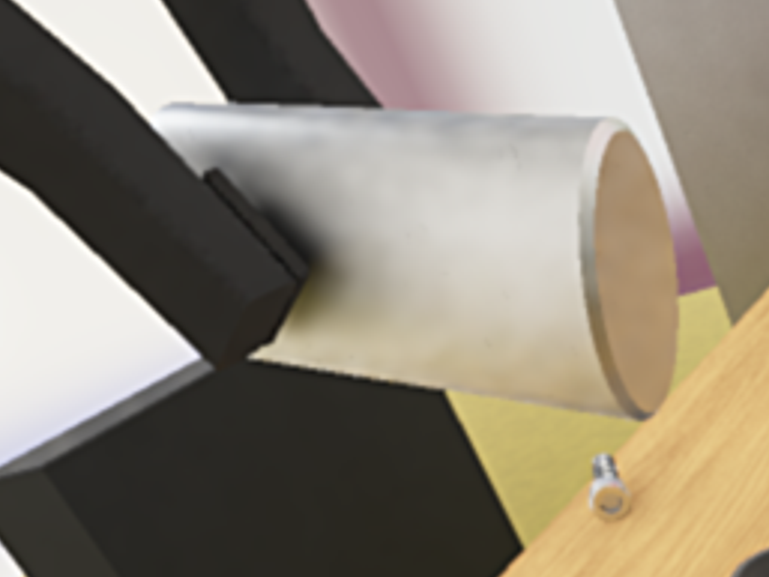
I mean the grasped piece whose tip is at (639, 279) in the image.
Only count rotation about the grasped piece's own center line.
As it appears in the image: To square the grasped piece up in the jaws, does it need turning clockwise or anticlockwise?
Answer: Anticlockwise

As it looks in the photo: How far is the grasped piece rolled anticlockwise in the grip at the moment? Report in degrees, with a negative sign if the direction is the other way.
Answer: -6.0

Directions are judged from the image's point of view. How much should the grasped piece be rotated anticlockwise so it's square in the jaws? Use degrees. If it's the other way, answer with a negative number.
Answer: 6.0
